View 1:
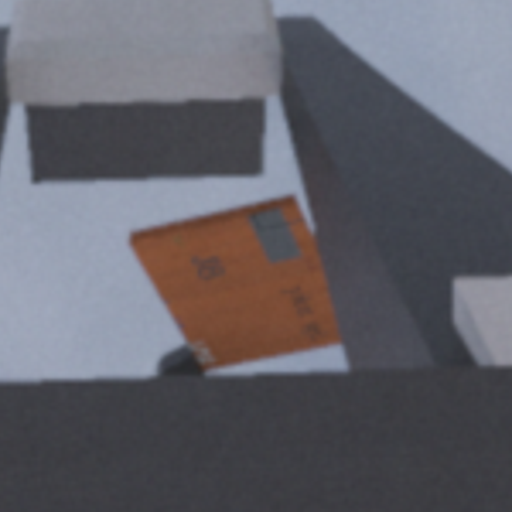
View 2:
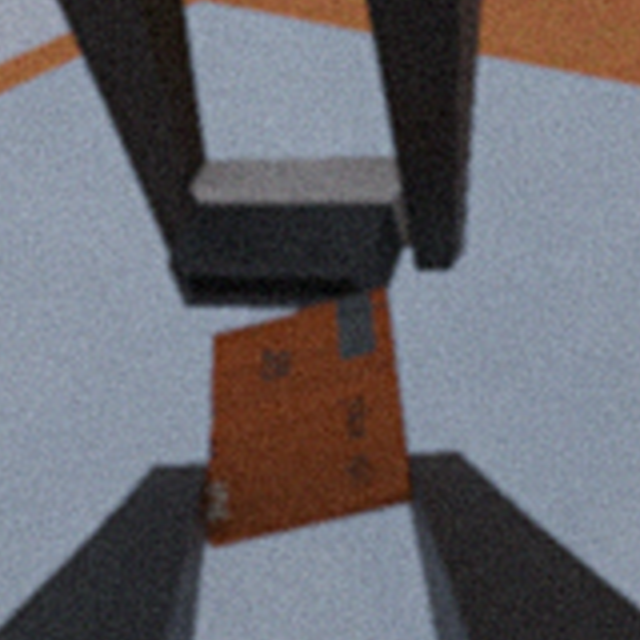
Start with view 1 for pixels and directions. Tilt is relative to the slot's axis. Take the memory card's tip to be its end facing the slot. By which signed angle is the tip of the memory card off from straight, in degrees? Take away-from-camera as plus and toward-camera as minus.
-5°

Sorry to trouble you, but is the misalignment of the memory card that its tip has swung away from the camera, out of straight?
No

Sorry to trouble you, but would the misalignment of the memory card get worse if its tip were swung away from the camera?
No

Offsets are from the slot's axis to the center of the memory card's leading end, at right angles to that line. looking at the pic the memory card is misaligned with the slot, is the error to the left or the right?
to the right

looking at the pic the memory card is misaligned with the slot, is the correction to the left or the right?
to the left

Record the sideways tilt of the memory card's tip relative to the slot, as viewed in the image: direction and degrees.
Left, 19°

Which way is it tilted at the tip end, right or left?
left

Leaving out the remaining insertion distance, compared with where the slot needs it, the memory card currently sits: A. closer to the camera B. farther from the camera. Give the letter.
A
